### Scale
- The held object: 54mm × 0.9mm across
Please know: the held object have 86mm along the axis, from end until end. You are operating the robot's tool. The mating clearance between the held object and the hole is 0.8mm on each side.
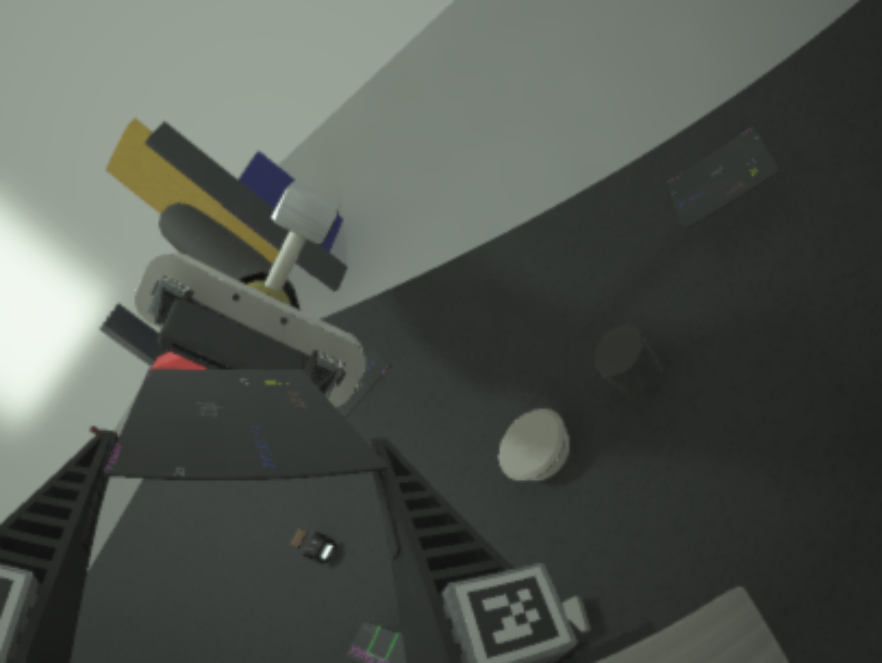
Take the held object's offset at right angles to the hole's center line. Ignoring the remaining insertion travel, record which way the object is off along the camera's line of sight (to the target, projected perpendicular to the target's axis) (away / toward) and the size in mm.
Toward, 38.3 mm
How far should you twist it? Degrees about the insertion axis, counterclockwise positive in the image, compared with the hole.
-23.8
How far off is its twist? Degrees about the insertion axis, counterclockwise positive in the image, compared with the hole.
+23.8
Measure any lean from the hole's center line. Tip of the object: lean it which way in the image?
Right
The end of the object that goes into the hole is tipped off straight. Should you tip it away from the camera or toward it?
toward
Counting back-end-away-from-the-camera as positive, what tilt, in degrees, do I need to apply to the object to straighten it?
20.4 degrees
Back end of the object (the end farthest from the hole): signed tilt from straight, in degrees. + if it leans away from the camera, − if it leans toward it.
-20.4°
